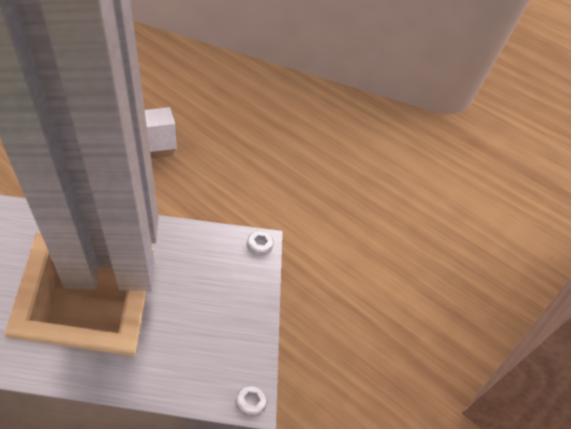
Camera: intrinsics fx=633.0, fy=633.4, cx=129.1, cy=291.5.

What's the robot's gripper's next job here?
Swing the grasped profile's top 8 degrees right and 5 degrees to the far side, pivoting on its tip. Roll it 3 degrees clockwise, as seen from its top. Shift the grasped profile 7.4 mm left and 5.6 mm to the near side. Then push it straight in.
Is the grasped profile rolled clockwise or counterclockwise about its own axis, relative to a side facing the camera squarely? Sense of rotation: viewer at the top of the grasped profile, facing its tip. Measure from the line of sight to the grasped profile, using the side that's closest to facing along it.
clockwise
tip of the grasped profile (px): x=112, y=252
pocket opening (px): x=82, y=287
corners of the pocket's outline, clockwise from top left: x=49, y=247, x=132, y=258, x=118, y=331, x=28, y=318
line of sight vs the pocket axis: 34 degrees
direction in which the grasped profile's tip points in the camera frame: [0.12, 0.47, 0.87]
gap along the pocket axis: 5.9 mm
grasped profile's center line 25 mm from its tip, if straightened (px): x=111, y=175
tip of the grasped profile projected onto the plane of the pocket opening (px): x=112, y=266
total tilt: 9 degrees
